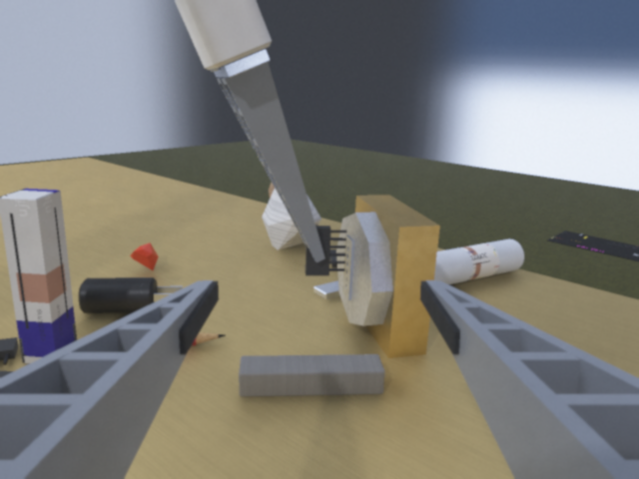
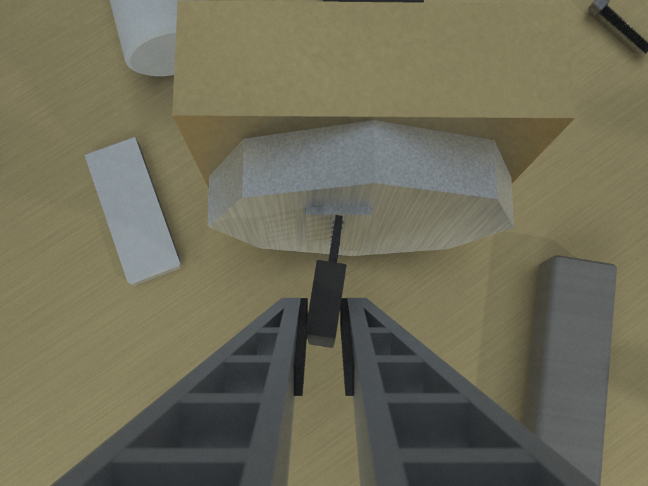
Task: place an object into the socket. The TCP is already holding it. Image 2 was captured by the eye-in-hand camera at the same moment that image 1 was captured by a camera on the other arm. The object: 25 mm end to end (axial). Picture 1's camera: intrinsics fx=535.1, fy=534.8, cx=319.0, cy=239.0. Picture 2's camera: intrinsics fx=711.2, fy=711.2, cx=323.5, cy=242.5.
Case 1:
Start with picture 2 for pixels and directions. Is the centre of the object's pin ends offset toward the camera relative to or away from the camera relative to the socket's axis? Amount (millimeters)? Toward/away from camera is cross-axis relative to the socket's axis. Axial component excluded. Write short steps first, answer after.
Picture 2: leading end at (338, 230), socket at (335, 234)
Picture 1: leading end at (345, 250), socket at (347, 267)
Let g be the gap along the axis, d the offset away from picture 2's camera, and s the offset to the right in picture 2
s ≈ 0.5 mm
In picture 2 it looks -1.1 mm out along the axis: 0.98 g + 0.22 d = -1.1
In picture 1 it looks -10.6 mm across the axis (down is positive): 0.94 d + 0.33 s = -10.6
Solving: g = 1.4 mm, d = -11.5 mm
Final answer: toward, 11.5 mm
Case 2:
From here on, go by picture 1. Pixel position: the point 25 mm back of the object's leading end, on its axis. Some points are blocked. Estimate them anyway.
(306, 250)
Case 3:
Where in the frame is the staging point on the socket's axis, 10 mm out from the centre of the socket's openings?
(331, 268)
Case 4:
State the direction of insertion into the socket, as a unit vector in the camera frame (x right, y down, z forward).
[0.97, -0.04, 0.24]
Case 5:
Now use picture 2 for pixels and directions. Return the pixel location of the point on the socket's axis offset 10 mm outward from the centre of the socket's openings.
(336, 276)
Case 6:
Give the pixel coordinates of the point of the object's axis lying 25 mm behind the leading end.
(320, 341)
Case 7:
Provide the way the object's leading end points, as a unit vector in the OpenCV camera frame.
[0.15, -0.97, 0.20]
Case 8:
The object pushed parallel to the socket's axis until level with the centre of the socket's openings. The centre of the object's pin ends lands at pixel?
(337, 223)
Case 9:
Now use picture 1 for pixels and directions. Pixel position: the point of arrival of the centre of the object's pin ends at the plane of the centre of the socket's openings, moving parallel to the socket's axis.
(347, 250)
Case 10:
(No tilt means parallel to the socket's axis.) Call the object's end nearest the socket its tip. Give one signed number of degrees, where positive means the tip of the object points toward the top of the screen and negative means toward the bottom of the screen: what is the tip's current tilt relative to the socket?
-3
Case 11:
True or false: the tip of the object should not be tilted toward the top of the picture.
False
